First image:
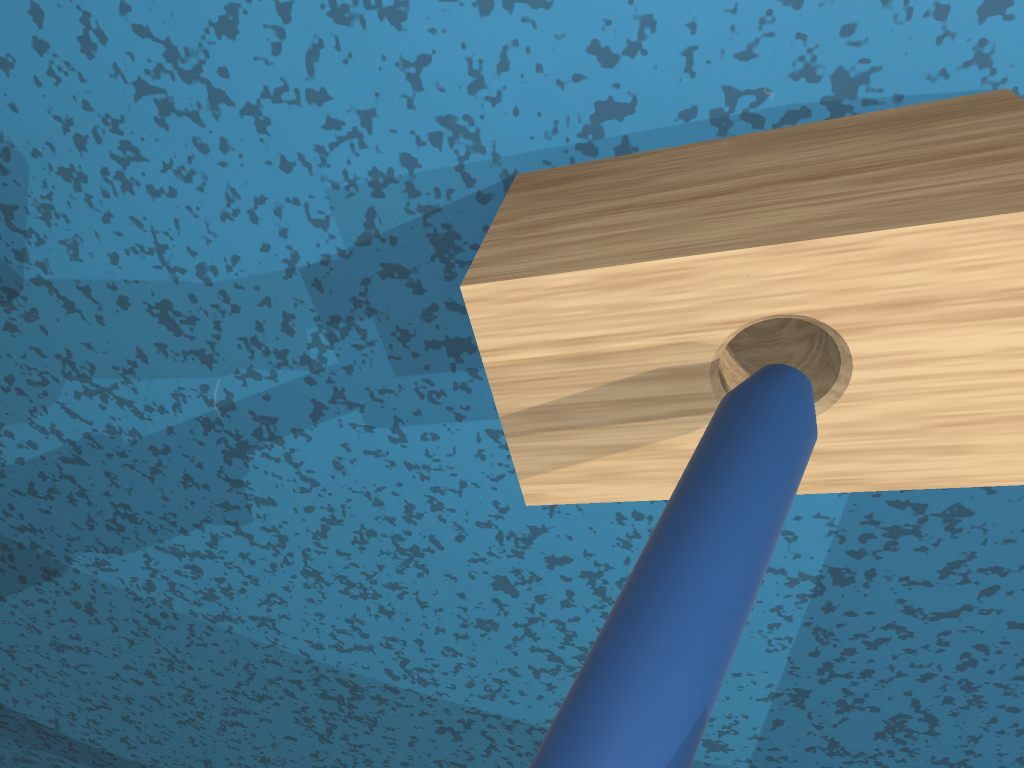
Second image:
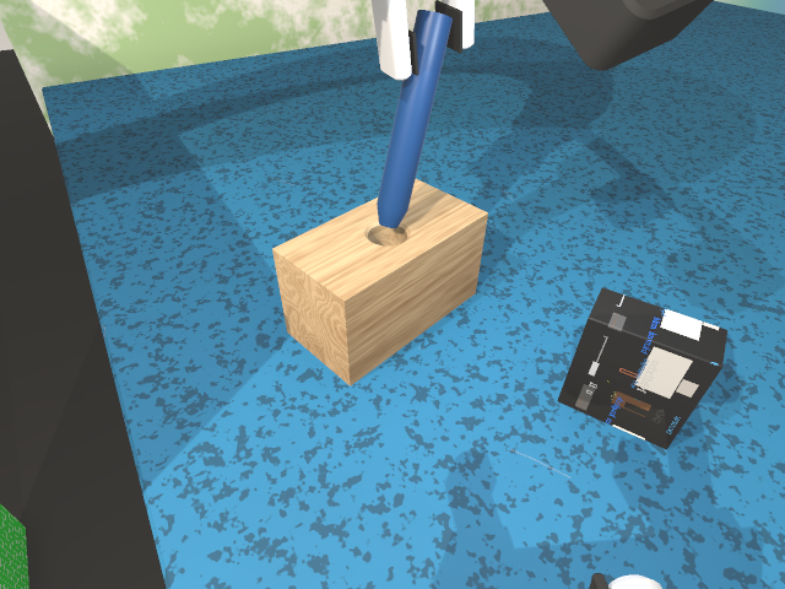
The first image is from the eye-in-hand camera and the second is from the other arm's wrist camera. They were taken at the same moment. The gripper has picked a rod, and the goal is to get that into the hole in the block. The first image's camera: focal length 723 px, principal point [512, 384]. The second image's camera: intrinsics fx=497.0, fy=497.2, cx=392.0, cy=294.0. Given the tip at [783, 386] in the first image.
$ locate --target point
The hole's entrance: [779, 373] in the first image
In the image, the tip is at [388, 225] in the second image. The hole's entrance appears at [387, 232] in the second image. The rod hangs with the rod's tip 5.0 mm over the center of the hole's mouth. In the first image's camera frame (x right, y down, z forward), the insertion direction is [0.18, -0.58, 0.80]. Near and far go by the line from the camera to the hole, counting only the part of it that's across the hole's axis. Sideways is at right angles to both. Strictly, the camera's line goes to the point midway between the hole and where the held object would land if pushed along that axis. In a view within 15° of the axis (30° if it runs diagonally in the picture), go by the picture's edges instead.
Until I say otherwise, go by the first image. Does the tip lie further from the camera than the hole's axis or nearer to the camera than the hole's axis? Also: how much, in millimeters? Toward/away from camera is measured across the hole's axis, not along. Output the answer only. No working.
1 mm nearer
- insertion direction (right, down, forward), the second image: [-0.01, 0.75, 0.66]
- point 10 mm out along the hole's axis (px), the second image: [387, 216]
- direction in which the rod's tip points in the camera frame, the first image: [0.51, -0.63, 0.58]
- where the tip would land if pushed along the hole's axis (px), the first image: [779, 370]
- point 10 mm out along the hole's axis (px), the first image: [786, 405]

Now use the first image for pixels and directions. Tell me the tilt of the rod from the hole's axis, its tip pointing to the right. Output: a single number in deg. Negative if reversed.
23

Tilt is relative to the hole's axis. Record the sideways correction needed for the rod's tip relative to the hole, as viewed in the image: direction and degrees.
Left, 23°

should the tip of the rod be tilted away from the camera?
yes

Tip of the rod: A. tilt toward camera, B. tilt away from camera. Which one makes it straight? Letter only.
B
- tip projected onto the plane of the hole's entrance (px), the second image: [388, 233]
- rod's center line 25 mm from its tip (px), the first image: [737, 485]
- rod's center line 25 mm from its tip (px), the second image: [398, 179]
